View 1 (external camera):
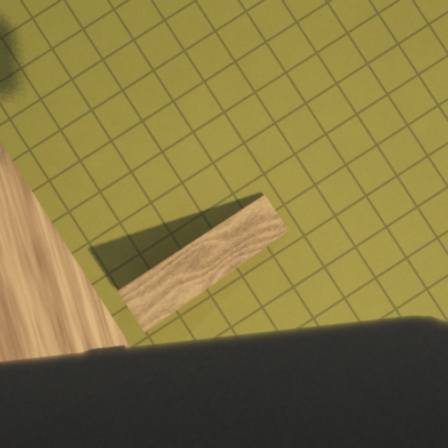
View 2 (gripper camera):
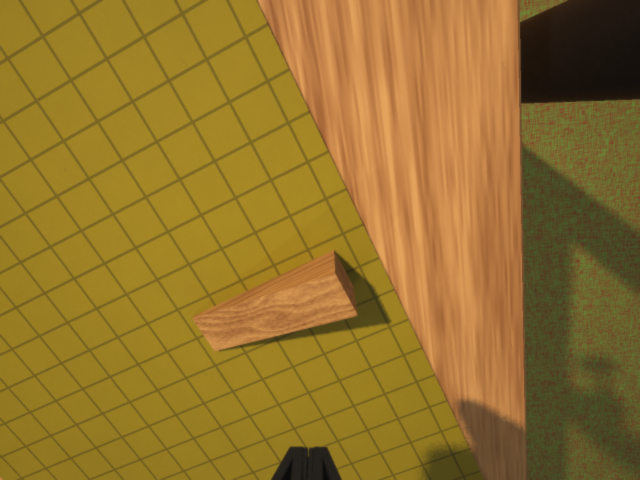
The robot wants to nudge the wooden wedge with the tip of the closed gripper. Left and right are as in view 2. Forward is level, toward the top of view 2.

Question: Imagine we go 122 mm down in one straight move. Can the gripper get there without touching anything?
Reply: No.
